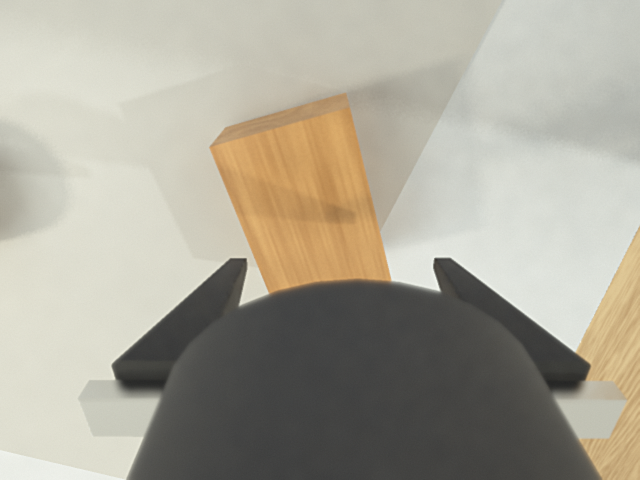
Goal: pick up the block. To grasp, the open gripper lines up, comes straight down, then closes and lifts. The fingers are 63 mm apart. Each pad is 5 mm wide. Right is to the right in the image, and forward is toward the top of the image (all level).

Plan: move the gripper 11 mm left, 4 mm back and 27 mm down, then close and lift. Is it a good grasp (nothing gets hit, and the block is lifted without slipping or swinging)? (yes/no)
yes
